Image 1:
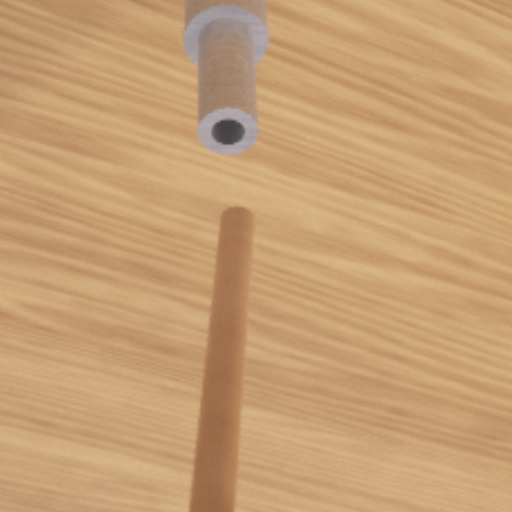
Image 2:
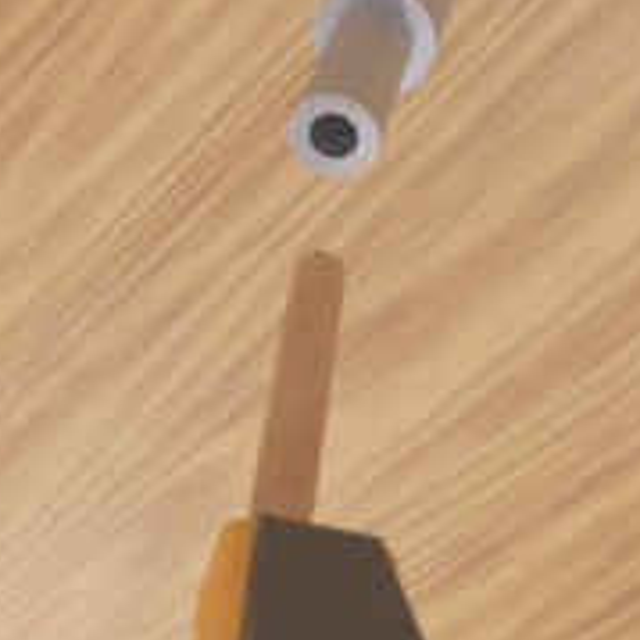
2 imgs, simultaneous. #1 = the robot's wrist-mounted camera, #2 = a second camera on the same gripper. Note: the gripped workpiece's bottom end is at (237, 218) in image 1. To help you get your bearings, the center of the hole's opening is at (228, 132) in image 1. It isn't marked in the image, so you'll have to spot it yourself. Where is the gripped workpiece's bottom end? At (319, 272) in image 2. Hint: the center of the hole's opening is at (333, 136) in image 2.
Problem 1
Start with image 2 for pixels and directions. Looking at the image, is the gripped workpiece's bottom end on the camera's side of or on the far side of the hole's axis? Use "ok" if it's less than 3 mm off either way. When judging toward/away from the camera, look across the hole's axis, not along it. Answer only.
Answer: ok
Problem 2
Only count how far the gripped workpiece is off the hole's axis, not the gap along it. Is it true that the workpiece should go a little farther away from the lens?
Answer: No
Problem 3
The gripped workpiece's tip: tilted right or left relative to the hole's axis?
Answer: Left
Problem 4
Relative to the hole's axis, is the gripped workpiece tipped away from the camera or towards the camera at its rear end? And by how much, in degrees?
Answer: Towards, 5 deg
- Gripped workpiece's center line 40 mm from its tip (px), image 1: (212, 506)
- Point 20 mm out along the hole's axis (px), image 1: (230, 245)
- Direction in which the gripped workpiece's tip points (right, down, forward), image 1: [0.06, -0.66, 0.74]
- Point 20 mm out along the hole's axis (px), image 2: (281, 260)
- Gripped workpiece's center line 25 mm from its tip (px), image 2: (287, 469)
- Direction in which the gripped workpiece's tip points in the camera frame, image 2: [0.08, -0.47, 0.88]
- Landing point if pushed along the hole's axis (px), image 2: (363, 155)
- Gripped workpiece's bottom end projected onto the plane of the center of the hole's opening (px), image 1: (234, 114)
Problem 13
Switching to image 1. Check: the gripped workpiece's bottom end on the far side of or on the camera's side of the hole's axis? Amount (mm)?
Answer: Camera's side, 3 mm
